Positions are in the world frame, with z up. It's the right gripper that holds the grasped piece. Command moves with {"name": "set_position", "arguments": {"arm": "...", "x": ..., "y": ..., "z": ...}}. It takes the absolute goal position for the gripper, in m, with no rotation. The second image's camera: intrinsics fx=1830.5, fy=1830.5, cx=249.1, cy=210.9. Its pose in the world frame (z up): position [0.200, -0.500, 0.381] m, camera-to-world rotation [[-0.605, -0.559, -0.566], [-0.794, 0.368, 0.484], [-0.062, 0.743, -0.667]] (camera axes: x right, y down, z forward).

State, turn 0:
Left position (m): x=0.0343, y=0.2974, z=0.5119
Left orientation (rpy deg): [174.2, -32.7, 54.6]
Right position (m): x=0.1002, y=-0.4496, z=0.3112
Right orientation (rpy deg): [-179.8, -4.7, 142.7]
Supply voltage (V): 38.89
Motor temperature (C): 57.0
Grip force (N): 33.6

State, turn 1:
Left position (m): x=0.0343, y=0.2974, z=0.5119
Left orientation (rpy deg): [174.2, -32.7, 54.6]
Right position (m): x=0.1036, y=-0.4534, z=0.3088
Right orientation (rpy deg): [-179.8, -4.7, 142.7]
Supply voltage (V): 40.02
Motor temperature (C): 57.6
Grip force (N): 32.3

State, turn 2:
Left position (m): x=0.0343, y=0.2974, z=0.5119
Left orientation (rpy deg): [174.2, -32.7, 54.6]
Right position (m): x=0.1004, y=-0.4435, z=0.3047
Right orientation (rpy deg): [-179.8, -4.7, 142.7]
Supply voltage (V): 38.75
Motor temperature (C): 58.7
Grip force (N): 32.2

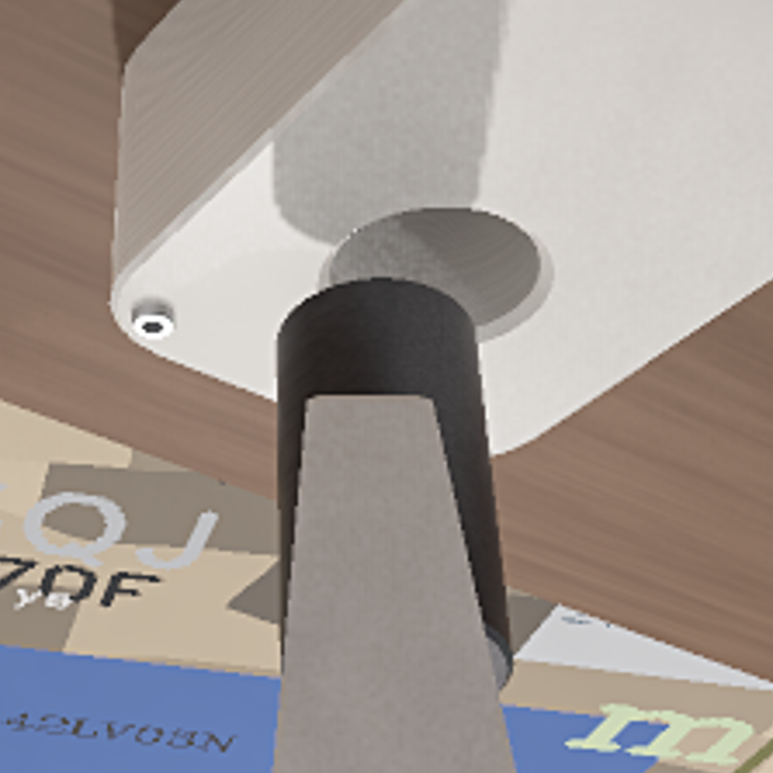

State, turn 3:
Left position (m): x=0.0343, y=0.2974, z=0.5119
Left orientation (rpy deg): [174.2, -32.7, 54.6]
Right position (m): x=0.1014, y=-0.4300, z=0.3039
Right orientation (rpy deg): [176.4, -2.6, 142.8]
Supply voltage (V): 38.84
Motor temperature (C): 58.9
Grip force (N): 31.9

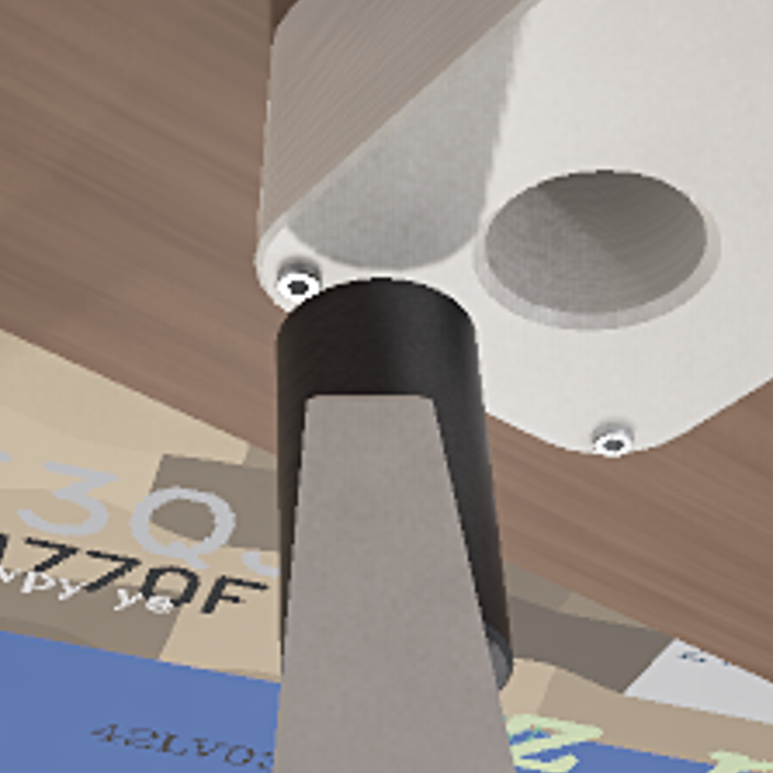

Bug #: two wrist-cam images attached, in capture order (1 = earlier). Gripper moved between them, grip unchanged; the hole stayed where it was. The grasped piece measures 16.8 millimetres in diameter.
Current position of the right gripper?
x=0.1014, y=-0.4300, z=0.3039

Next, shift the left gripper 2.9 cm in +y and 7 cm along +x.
{"name": "set_position", "arguments": {"arm": "left", "x": 0.1043, "y": 0.3264, "z": 0.5119}}

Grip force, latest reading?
31.9 N

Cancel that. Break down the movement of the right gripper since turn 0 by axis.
x=0.0012, y=0.0196, z=-0.0073
